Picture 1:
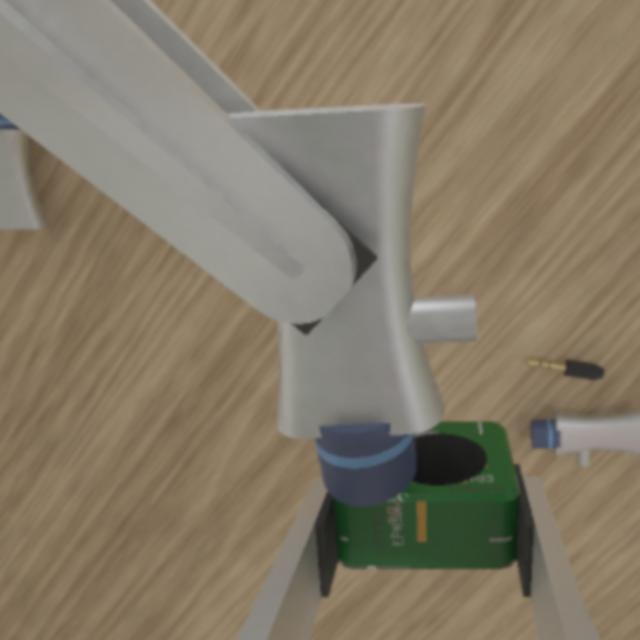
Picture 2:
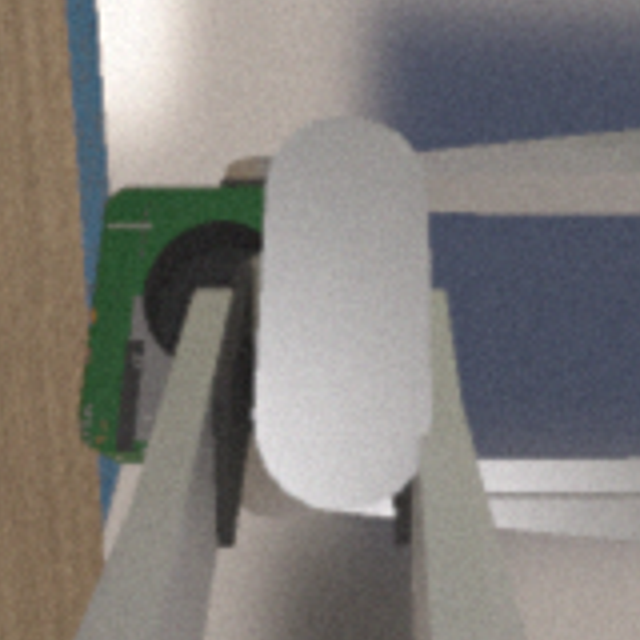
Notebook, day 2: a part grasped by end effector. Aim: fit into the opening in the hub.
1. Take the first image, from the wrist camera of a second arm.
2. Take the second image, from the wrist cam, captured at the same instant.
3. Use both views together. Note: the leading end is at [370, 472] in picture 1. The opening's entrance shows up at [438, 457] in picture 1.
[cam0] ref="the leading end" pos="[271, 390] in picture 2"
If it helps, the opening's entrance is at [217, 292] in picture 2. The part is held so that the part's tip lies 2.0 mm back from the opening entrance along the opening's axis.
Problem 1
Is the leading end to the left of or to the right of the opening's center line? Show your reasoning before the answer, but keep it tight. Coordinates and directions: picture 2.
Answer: Leading end at [271, 390], opening at [217, 292]
Gap along the axis ≈ 2.0 mm
Pushed straight in, it lands at [272, 392]
Its miss has a component of 62.0 px to the right
Scale that way ≈ 5.77 px/mm
Offset = 62.0 / 5.77 = 10.7 mm
So: right
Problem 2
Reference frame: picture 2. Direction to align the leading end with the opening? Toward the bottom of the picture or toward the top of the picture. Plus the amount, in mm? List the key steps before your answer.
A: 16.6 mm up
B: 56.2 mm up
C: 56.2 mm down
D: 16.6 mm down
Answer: Leading end at [271, 390], opening at [217, 292]
Gap along the axis ≈ 2.0 mm
Pushed straight in, it lands at [272, 392]
Its miss has a component of 99.3 px toward the bottom of the picture
Scale that way ≈ 5.98 px/mm
Offset = 99.3 / 5.98 = 16.6 mm
So: A
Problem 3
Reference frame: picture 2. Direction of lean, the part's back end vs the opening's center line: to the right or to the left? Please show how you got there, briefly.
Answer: Leading end at [271, 390]
50 mm back along its center line: [306, 346]
If it were straight, that would be at [244, 326]
The difference has a component of 63.0 px to the right
At about 7.73 px/mm, that's 63.0 / 7.73 = 8.2 mm
Its back end leans asin(8.2 / 50) = 9° that way, so its leading end points to the left
So: right
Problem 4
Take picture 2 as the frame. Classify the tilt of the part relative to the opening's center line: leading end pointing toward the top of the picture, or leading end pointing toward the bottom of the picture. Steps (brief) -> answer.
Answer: Leading end at [271, 390]
50 mm back along its center line: [306, 346]
If it were straight, that would be at [244, 326]
The difference has a component of 19.2 px toward the bottom of the picture
At about 7.99 px/mm, that's 19.2 / 7.99 = 2.4 mm
Its back end leans asin(2.4 / 50) = 3° that way, so its leading end points toward the top of the picture
So: up
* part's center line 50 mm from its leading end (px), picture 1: [343, 286]
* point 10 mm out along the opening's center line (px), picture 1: [438, 423]
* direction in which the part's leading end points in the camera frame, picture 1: [0.05, 0.90, 0.42]
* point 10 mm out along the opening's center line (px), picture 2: [210, 278]
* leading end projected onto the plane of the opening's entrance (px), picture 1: [371, 479]
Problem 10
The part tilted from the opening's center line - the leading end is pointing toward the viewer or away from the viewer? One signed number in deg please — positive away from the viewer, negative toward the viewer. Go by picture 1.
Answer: +9
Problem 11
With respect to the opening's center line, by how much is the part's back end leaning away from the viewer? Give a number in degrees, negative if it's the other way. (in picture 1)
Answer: -9
